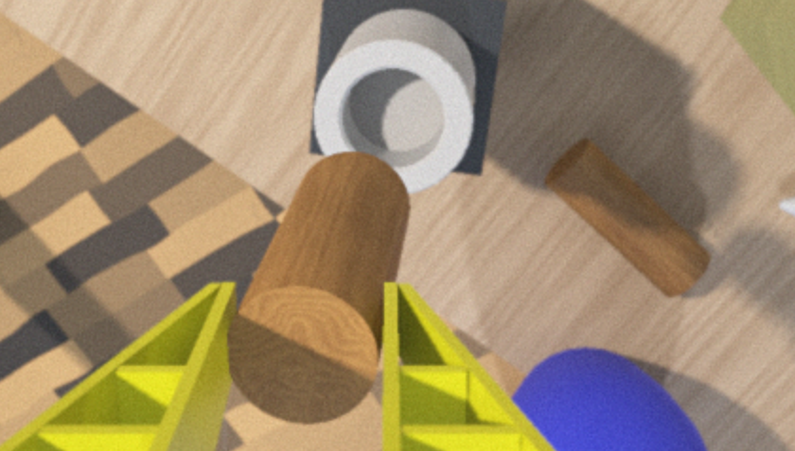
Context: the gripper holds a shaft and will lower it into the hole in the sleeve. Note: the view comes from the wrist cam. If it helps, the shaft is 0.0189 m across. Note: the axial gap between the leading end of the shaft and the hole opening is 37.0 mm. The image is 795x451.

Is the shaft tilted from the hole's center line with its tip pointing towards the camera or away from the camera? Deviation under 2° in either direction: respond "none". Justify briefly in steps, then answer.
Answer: Tip at [353, 206]
50 mm back along its center line: [305, 344]
If it were straight, that would be at [309, 337]
The difference has a component of 7.9 px away from the camera
At about 7.18 px/mm, that's 7.9 / 7.18 = 1.1 mm
Its back end leans asin(1.1 / 50) = 1° that way, so its tip points towards the camera
So: none

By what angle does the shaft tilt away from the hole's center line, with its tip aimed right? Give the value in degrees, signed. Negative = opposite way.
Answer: 0

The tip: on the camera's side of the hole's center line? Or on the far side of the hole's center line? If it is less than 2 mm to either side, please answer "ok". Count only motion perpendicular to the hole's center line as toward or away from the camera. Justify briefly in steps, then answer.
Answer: Tip at [353, 206], hole at [392, 119]
Gap along the axis ≈ 37.0 mm
Pushed straight in, it lands at [374, 143]
Its miss has a component of 28.5 px away from the camera
Scale that way ≈ 4.97 px/mm
Offset = 28.5 / 4.97 = 5.7 mm
So: Far side

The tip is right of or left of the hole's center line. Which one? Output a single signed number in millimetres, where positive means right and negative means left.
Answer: -2.1

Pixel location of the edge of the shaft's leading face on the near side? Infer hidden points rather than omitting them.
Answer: [369, 154]

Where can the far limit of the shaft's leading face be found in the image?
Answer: [337, 255]

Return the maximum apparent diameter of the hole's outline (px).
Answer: 103 px

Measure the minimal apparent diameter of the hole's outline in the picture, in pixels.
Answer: 99 px

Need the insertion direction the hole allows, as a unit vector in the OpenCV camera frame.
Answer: [0.08, -0.35, 0.93]

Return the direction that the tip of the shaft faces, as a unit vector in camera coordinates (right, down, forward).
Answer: [0.09, -0.37, 0.92]

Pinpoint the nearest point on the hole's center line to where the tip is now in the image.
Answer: [375, 178]
